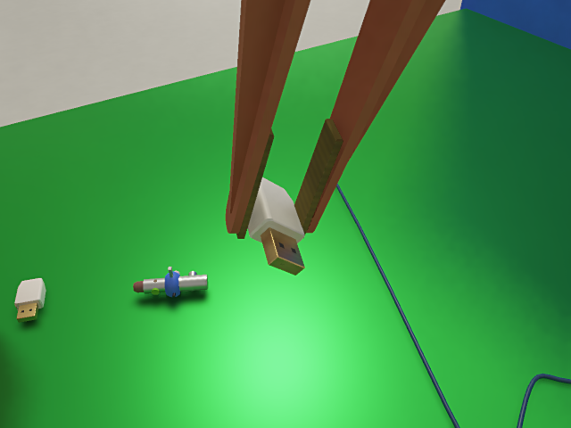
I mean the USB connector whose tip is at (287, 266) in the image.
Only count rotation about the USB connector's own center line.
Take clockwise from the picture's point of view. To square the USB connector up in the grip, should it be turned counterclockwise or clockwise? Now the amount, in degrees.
29 degrees counterclockwise

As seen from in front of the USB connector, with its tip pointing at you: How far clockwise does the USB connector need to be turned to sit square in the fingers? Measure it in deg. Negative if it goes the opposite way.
-29

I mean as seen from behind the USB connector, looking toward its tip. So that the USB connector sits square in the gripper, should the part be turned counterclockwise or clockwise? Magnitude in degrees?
29 degrees clockwise

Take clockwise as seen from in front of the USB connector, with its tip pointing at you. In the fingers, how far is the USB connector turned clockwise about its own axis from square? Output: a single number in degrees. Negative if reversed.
29
